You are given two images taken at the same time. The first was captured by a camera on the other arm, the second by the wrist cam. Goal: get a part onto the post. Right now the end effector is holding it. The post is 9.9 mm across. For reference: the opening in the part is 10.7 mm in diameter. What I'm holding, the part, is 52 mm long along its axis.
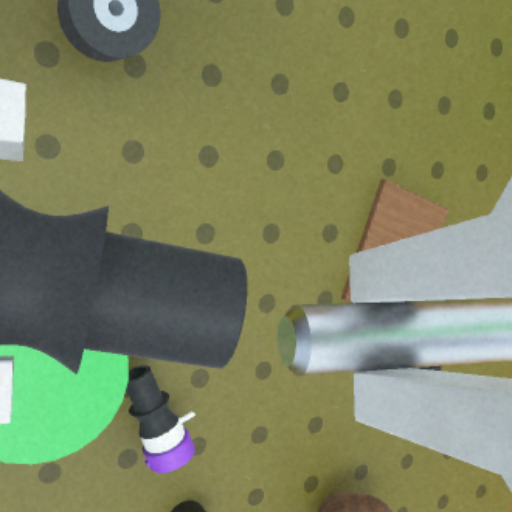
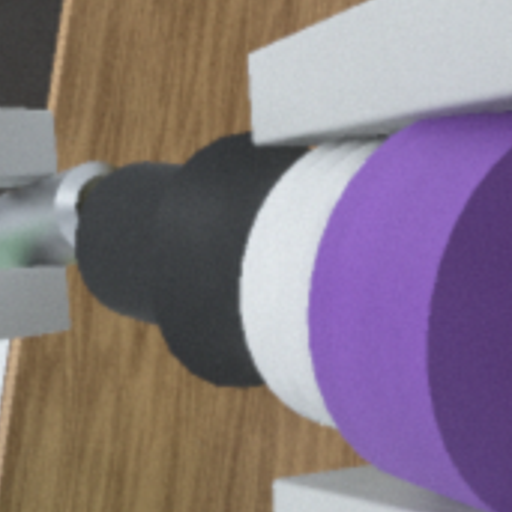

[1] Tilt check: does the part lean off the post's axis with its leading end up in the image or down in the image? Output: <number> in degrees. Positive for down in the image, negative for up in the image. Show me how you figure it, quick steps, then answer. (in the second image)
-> Leading end at (143,239)
30 mm back along its center line: (346,278)
If it were straight, that would be at (329,198)
The difference has a component of 81.9 px down in the image
At about 13.51 px/mm, that's 81.9 / 13.51 = 6.1 mm
Its rear end leans asin(6.1 / 30) = 12° that way, so its leading end points up in the image
Answer: -12
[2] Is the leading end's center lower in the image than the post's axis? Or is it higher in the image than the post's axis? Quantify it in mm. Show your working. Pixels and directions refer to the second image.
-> Leading end at (143,239), post at (106,207)
Gap along the axis ≈ 8.1 mm
Pushed straight on, it lands at (106,247)
Its miss has a component of 39.0 px down in the image
Scale that way ≈ 9.9 px/mm
Offset = 39.0 / 9.9 = 3.9 mm
Answer: 3.9 mm lower
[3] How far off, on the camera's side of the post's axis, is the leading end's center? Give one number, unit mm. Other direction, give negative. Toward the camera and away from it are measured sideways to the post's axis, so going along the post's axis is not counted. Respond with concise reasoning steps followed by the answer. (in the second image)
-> The second image: leading end at (143,239), post at (106,207)
The first image: leading end at (230,313), post at (286,340)
Let g be the gap along the axis, d the offset away from the second image's camera, and s the offset downward in the second image
s ≈ 3.9 mm
In the second image it looks 2.5 mm out along the axis: 0.44 g + 0.9 d - 0.03 s = 2.5
In the first image it looks 7.3 mm out along the axis: 0.93 g + 0.37 d + 0.05 s = 7.3
Solving: g = 8.0 mm, d = -1.0 mm
Answer: 1.0
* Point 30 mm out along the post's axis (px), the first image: (58,352)
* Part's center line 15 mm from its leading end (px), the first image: (117,293)
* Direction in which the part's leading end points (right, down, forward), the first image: [0.93, 0.18, 0.31]
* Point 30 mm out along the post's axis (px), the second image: (268,161)
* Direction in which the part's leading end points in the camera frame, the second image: [-0.47, -0.10, 0.88]
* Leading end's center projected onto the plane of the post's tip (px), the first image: (286,311)
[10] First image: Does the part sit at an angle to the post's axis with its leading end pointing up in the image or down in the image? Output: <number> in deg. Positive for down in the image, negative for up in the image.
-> 11
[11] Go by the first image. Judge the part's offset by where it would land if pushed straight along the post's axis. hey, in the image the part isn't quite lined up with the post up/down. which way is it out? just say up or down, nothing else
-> up
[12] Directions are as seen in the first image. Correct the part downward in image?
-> Yes
